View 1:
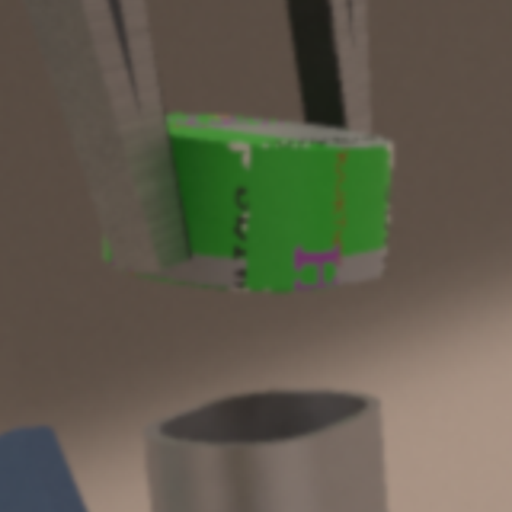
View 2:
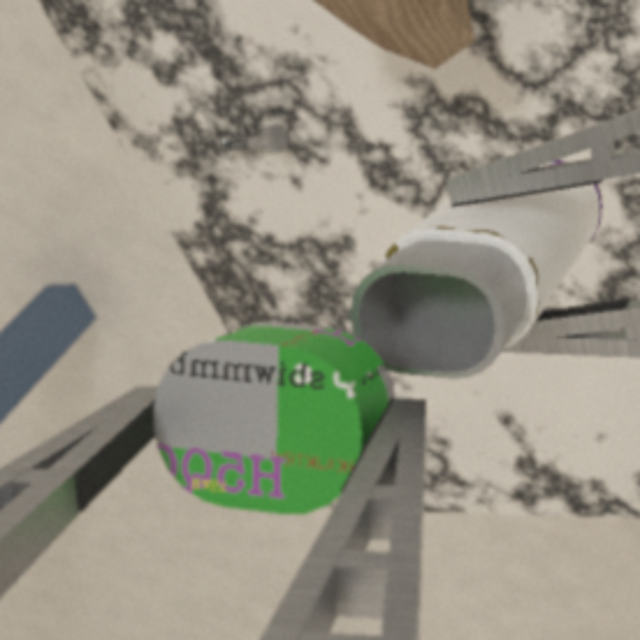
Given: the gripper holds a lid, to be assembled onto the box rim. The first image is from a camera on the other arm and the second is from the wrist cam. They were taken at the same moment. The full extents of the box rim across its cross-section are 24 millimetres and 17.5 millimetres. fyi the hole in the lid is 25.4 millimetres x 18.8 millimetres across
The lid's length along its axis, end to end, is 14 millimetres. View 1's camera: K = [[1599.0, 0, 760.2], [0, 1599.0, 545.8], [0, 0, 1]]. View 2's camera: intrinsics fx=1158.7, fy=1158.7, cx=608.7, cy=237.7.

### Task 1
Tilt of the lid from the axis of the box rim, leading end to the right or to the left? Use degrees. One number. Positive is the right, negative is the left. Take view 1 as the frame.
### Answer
-7

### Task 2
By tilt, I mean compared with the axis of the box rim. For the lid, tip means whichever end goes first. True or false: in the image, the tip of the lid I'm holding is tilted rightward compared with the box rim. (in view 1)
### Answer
False

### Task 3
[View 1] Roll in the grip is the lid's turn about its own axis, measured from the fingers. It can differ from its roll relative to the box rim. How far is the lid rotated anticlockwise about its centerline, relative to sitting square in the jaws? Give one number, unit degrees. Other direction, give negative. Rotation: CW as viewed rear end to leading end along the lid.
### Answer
-1

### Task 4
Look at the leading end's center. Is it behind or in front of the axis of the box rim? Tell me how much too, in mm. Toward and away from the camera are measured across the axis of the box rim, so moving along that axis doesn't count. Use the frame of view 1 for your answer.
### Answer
behind, 19 mm

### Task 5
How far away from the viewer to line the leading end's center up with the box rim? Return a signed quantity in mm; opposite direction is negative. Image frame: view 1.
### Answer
-19

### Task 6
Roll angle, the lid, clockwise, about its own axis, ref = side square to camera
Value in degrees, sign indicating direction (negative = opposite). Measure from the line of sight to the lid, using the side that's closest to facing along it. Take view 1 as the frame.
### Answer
+31
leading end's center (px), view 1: (251, 266)
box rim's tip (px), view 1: (266, 415)
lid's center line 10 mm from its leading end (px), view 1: (254, 166)
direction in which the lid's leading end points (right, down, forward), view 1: [-0.12, 0.95, 0.30]
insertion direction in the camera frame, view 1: [-0.01, 0.95, 0.31]
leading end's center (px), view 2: (299, 402)
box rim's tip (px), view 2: (426, 322)
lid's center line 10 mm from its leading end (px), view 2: (267, 421)
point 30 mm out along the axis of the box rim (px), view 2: (356, 393)
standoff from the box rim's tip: 11 mm
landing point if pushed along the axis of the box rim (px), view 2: (328, 375)
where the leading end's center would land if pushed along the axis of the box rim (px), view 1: (261, 376)

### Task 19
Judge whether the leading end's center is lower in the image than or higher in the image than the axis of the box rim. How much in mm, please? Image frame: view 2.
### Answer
lower, 9 mm

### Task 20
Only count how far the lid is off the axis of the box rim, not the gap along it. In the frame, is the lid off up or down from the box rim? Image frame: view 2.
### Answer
down

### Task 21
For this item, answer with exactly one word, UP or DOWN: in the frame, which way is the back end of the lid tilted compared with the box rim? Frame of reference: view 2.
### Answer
UP

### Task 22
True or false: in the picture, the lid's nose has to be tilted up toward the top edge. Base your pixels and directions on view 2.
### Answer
True

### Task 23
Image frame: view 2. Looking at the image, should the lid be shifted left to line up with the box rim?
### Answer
No

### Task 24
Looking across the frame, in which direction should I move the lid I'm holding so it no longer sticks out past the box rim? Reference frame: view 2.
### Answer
To the right.
